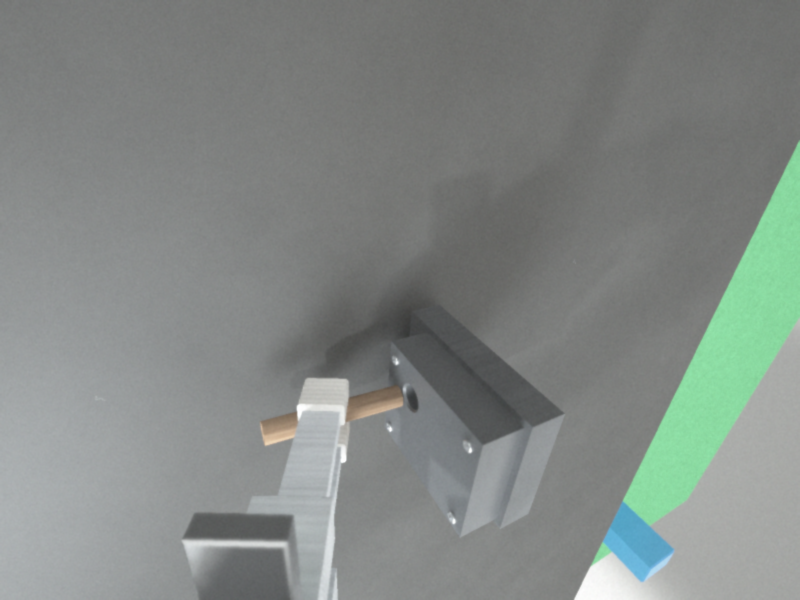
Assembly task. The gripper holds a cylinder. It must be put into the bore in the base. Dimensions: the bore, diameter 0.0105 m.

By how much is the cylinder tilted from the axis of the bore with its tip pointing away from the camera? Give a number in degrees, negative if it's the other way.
-4
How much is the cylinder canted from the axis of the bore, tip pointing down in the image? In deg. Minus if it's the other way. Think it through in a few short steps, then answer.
Tip at (398, 395)
50 mm back along its center line: (280, 428)
If it were straight, that would be at (282, 433)
The difference has a component of 5.6 px up in the image
At about 2.7 px/mm, that's 5.6 / 2.7 = 2.1 mm
Its back end leans asin(2.1 / 50) = 2° that way, so its tip points down in the image
Answer: +2
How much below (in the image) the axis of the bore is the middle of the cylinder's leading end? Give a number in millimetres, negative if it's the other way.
-2.5
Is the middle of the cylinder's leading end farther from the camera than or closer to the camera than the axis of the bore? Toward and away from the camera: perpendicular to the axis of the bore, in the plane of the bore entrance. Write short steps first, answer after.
Tip at (398, 395), bore at (410, 398)
Gap along the axis ≈ 0.5 mm
Pushed straight in, it lands at (399, 395)
Its miss has a component of 9.7 px farther from the camera
Scale that way ≈ 1.01 px/mm
Offset = 9.7 / 1.01 = 9.6 mm
Answer: farther
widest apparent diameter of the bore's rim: 26 px
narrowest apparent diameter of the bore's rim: 11 px
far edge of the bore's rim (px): (405, 399)
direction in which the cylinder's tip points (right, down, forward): [0.91, -0.17, 0.38]
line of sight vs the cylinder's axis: 70 deg
